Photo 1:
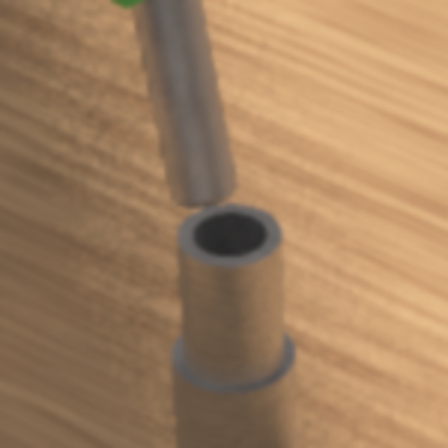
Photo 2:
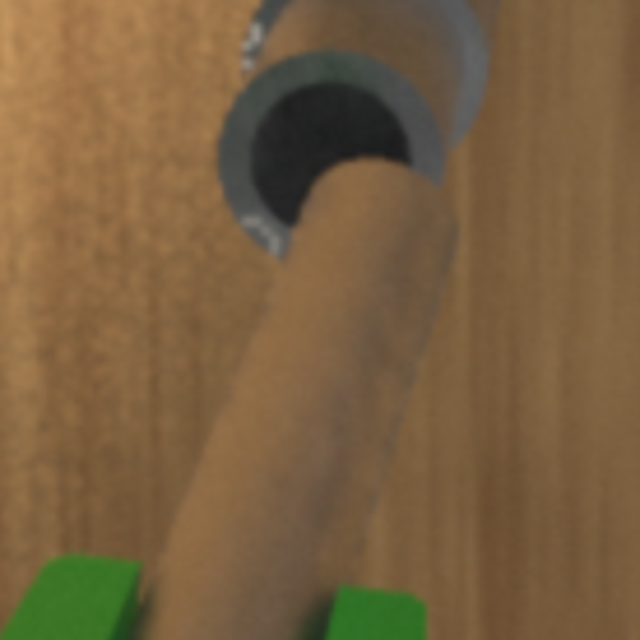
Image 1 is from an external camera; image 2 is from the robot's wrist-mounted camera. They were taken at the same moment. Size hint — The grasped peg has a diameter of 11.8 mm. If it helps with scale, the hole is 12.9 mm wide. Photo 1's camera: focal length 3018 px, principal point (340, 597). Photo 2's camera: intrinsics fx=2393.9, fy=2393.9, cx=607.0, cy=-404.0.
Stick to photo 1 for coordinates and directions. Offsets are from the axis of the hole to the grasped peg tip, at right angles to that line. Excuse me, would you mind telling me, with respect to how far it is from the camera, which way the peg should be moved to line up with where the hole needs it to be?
Farther from the camera
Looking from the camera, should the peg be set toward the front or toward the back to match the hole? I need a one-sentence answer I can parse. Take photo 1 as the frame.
It should be set toward the back.
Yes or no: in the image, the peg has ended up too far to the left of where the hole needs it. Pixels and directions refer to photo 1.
Yes
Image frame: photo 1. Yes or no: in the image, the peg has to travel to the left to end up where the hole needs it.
No
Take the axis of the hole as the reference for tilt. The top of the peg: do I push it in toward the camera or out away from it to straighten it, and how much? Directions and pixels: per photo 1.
In toward the camera, 19 degrees
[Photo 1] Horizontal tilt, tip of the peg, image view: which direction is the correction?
Left
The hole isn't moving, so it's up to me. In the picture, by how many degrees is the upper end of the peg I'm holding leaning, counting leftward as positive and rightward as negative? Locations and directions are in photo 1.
9°
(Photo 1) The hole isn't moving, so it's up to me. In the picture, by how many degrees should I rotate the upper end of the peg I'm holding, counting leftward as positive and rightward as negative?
-9°
